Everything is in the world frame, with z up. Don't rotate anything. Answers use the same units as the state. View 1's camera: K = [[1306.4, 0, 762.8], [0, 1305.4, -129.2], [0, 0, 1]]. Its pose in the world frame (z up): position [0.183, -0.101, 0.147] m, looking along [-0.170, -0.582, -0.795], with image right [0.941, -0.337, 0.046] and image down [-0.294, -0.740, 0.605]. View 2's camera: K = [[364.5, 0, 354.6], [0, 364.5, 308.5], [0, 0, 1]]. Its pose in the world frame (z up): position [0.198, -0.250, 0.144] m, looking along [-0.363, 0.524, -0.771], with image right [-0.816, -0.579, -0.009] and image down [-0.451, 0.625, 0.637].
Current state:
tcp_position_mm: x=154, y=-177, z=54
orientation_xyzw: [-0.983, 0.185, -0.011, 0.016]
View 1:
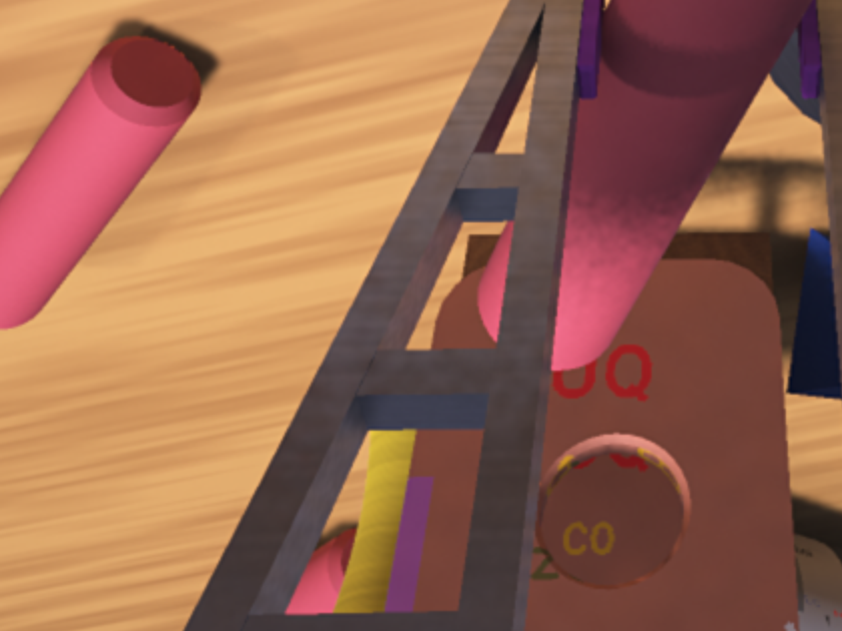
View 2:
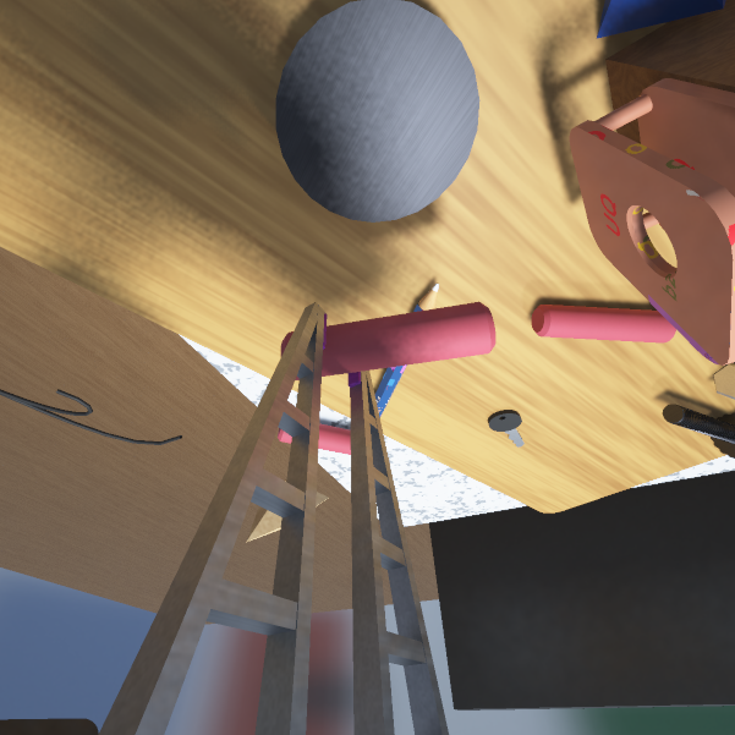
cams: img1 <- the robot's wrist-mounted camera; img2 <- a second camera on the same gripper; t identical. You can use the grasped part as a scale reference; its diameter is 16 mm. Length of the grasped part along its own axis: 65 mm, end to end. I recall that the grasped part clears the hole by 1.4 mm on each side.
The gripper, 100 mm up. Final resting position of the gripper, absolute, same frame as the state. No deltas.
x=154, y=-177, z=154
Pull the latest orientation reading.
[-0.983, 0.185, -0.011, 0.016]
